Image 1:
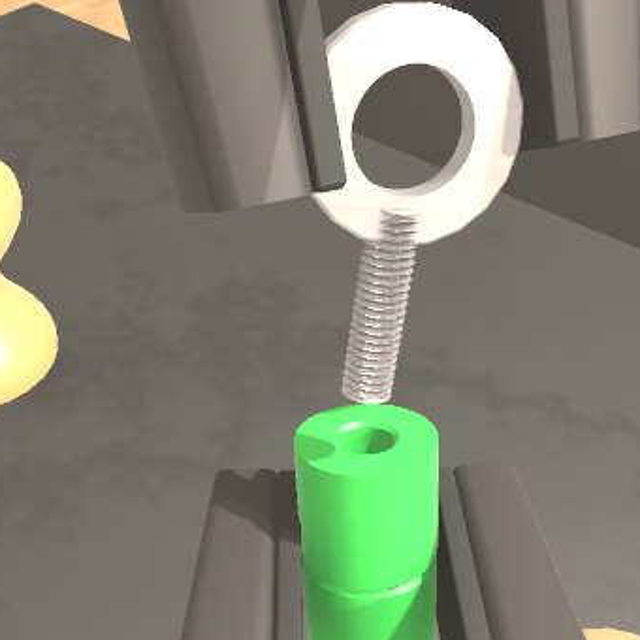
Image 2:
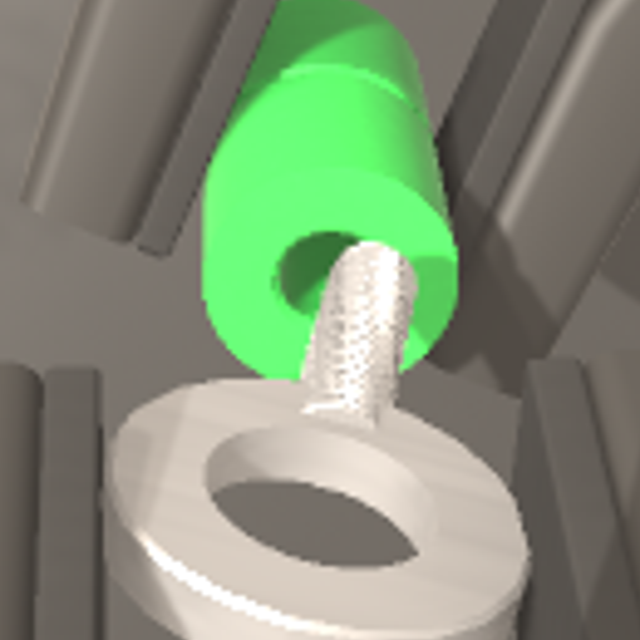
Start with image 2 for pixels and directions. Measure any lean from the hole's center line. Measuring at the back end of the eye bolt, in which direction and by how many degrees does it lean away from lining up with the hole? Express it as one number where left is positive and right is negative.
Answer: +9°
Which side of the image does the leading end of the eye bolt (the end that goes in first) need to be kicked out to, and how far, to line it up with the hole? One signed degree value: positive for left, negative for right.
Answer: 9°
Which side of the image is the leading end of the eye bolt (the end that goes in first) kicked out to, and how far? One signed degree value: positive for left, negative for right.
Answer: -9°
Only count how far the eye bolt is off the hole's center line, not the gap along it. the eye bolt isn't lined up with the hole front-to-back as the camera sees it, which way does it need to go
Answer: back, away from the camera
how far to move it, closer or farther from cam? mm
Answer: farther, 4 mm
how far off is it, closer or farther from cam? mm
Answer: closer, 4 mm
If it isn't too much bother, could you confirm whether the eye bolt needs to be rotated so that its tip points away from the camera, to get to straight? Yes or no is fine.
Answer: No
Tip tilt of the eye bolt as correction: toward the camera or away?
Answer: As correction, the tip should be tilted 4° toward the camera.
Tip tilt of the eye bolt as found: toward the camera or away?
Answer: As found, the tip is tilted 4° away from the camera.
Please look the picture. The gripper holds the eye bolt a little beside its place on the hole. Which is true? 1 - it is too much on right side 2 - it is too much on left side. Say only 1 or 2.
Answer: 1
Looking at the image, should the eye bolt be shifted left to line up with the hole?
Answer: Yes
